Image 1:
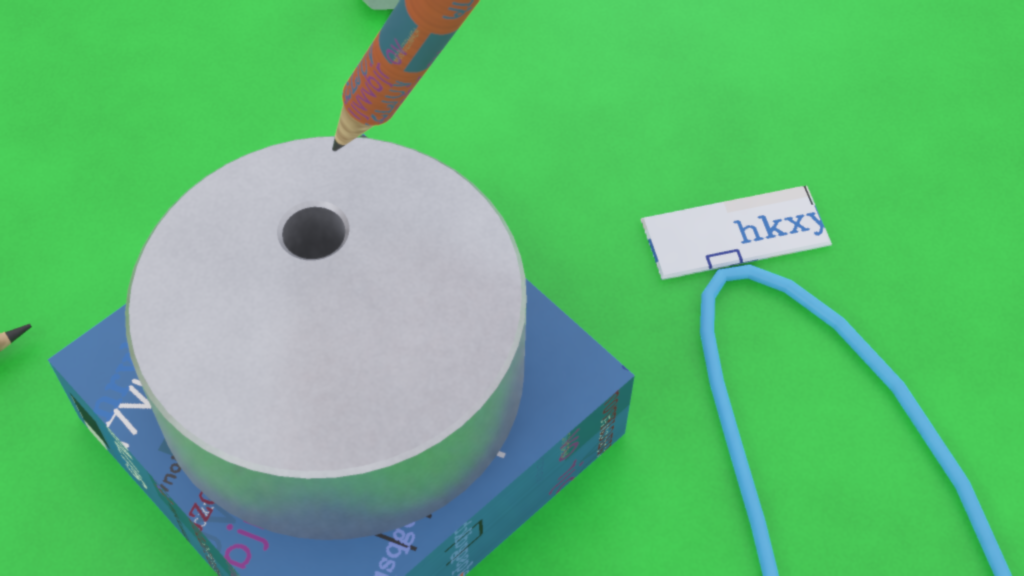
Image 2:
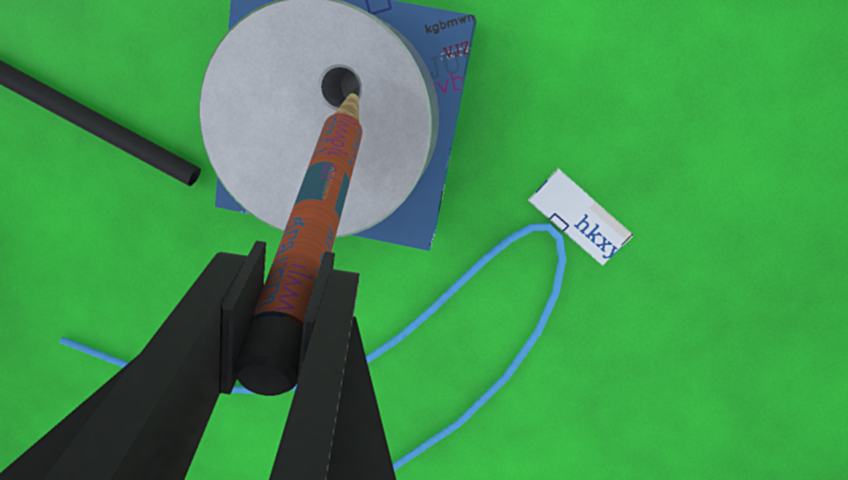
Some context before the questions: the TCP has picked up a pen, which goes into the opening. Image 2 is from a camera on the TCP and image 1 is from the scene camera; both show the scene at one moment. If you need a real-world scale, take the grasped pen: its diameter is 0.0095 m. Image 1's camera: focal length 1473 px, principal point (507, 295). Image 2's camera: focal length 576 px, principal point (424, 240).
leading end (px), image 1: (334, 149)
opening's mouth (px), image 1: (313, 230)
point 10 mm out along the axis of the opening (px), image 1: (307, 199)
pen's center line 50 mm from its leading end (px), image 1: (422, 24)
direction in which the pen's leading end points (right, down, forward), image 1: [-0.37, 0.29, 0.88]
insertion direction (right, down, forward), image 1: [-0.01, 0.52, 0.85]
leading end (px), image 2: (356, 89)
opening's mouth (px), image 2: (339, 87)
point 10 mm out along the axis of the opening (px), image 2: (331, 88)
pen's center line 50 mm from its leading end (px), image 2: (321, 199)
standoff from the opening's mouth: 1.60 cm
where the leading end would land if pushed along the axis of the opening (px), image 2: (367, 87)
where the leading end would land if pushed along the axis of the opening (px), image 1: (342, 200)
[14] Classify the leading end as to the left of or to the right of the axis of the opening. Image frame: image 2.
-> right
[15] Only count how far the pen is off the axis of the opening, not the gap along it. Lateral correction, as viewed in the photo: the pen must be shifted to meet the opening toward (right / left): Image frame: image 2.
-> Left
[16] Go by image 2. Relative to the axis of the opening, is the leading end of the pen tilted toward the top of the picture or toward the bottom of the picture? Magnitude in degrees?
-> up, 24.8°
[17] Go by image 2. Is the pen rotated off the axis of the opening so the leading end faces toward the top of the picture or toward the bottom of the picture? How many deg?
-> up, 24.8°
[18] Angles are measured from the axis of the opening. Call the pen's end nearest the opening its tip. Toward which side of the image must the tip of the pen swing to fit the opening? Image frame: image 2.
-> Right
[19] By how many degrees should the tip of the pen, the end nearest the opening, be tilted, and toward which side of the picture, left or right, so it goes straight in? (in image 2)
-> 2.4° to the right
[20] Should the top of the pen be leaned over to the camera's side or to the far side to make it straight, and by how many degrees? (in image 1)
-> To the far side, 17.3 degrees.
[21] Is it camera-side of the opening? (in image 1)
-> No.
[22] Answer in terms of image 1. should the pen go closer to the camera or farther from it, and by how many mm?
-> closer to the camera, 5.7 mm
